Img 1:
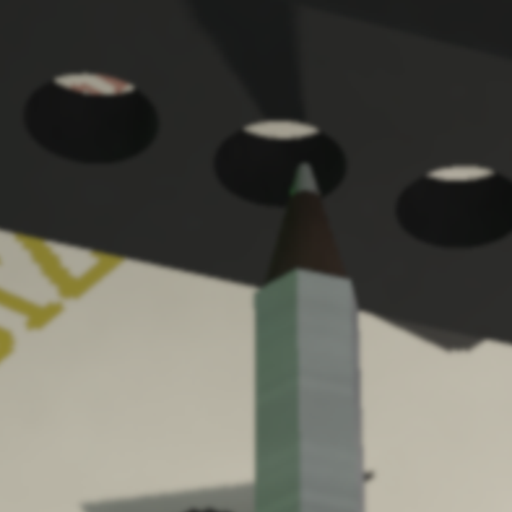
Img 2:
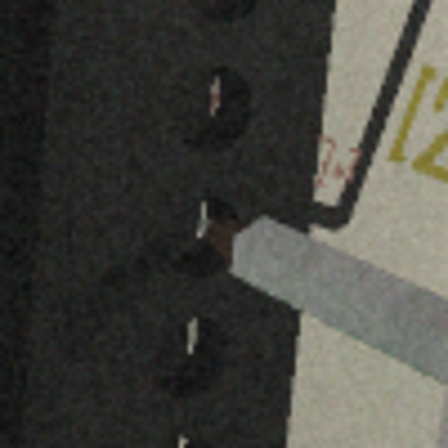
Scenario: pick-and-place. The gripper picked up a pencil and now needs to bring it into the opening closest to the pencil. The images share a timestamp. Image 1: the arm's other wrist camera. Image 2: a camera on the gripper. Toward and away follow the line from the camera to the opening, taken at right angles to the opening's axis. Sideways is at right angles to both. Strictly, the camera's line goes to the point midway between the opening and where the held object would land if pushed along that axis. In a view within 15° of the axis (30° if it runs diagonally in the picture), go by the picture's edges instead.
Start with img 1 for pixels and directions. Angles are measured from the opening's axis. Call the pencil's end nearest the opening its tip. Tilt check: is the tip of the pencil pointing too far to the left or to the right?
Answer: left
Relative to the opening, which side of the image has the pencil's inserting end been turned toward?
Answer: Left
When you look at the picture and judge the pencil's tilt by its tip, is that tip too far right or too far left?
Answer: The tip is too far left.
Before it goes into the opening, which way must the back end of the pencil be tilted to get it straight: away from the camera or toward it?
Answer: The back end must be tilted 2° away from the camera.
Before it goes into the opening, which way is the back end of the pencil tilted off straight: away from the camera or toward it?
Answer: The back end is tilted 2° toward the camera.
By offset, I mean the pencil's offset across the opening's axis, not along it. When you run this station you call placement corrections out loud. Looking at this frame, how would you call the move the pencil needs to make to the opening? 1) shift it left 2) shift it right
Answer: 1
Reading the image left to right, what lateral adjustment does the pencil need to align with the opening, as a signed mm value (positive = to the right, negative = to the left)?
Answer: -1.7 mm
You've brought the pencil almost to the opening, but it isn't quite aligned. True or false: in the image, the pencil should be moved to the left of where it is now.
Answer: True
